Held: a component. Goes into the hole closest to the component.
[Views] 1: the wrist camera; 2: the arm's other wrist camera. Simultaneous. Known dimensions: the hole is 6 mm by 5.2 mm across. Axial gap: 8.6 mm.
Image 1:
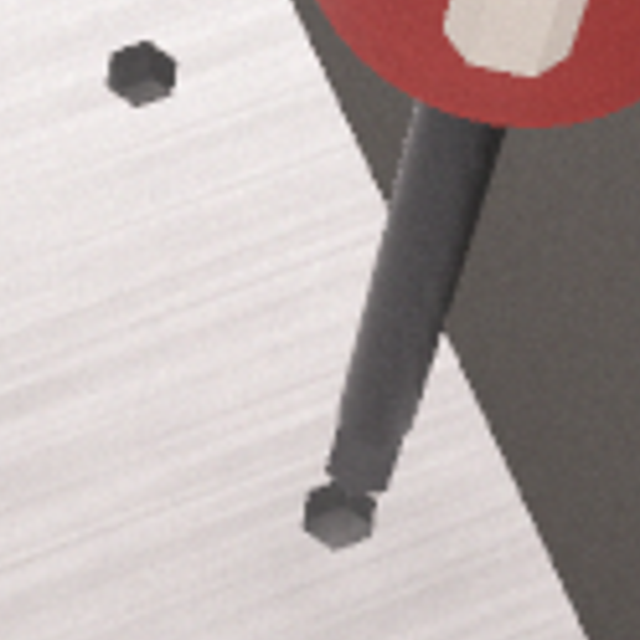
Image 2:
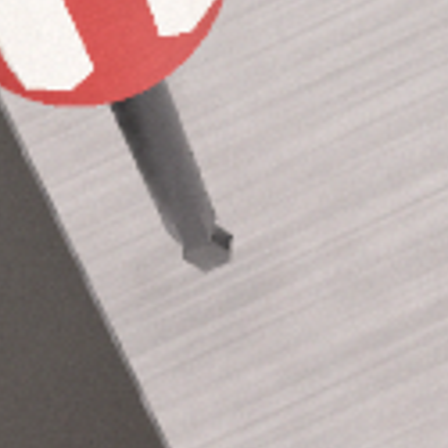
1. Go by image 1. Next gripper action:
Tilt the component's tail end 5.9° left and 2.7° to the near side, pivoting on its bottom. Roll it 9.3° counterclockwise, as seen from its tail end. Shift the component 1.5 mm left and 0.6 mm to the near side. Then guide it straight in.
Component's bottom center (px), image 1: (360, 467)
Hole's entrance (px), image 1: (339, 514)
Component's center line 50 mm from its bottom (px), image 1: (458, 127)
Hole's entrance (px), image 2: (207, 246)
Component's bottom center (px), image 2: (192, 226)
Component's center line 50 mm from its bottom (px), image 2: (123, 57)
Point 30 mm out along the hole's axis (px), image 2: (205, 145)
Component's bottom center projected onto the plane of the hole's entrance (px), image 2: (193, 252)
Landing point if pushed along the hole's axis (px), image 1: (360, 507)
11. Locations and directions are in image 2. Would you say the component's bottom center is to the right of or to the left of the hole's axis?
Left
